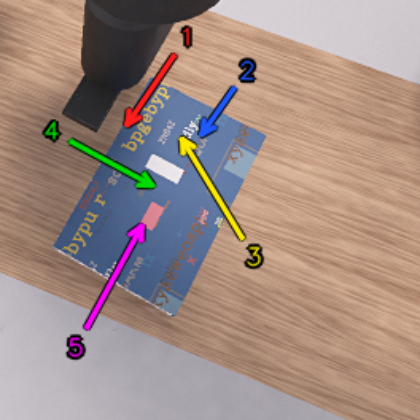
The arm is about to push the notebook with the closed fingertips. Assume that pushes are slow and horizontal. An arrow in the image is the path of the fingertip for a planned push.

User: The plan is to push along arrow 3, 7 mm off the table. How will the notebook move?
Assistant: It slides, and turns counterclockwise by about 35° (seen from above).
